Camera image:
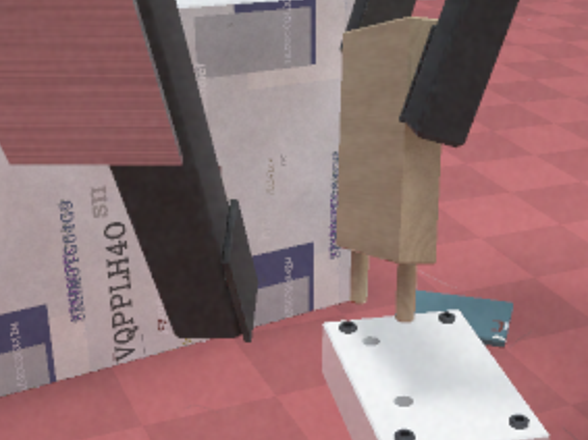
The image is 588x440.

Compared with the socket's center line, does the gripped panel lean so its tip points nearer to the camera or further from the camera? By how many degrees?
nearer, 19 degrees
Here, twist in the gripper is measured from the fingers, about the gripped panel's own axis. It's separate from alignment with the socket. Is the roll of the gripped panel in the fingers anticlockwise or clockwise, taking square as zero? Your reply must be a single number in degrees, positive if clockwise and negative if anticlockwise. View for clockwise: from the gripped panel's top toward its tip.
-5
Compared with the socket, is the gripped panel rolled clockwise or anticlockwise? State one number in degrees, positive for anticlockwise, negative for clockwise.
+6
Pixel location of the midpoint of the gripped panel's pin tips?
[380, 311]
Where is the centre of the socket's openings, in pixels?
[386, 369]
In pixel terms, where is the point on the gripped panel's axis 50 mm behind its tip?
[388, 99]
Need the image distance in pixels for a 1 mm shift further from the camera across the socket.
2.1
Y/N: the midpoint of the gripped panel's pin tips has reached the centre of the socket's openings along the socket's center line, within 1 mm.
no
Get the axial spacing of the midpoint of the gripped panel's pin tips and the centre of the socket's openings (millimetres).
16.2 mm
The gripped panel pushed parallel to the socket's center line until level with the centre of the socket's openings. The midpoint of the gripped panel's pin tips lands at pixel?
[377, 369]
